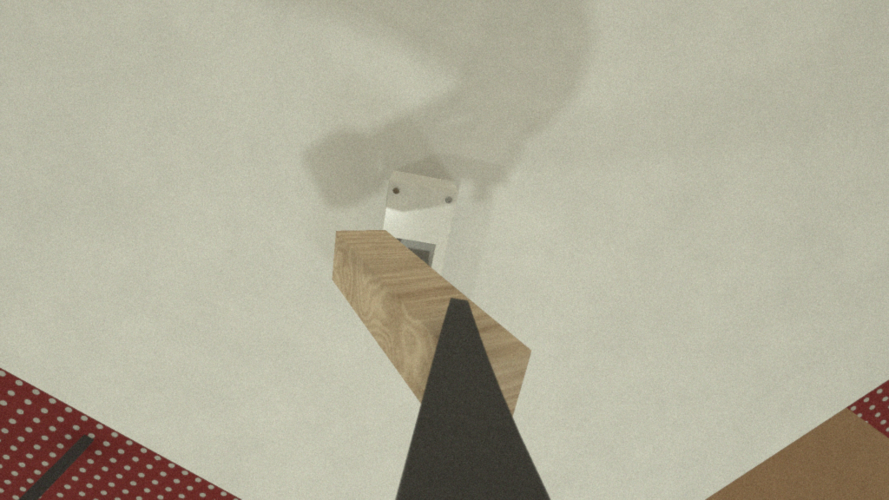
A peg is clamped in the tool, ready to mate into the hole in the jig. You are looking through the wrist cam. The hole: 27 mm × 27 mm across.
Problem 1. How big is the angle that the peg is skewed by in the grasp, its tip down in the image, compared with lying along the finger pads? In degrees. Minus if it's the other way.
2

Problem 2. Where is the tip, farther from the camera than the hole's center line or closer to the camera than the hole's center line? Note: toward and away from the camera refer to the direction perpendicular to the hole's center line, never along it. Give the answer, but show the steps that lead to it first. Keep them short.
Tip at (358, 253), hole at (413, 259)
Gap along the axis ≈ 76.0 mm
Pushed straight in, it lands at (375, 212)
Its miss has a component of 38.1 px closer to the camera
Scale that way ≈ 1.41 px/mm
Offset = 38.1 / 1.41 = 27.0 mm
Final answer: closer

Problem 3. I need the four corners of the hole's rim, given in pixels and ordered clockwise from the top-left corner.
(396, 238), (435, 244), (428, 280), (390, 274)

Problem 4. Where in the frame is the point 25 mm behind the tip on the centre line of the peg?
(378, 275)

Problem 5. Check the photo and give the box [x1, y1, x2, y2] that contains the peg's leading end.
[333, 230, 383, 277]

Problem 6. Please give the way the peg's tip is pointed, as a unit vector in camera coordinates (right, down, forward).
[-0.52, -0.38, 0.76]

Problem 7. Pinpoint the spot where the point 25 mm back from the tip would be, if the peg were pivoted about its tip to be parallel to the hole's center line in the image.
(349, 274)

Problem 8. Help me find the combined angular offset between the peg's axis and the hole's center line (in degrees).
29

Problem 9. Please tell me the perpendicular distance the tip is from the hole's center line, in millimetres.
40.9
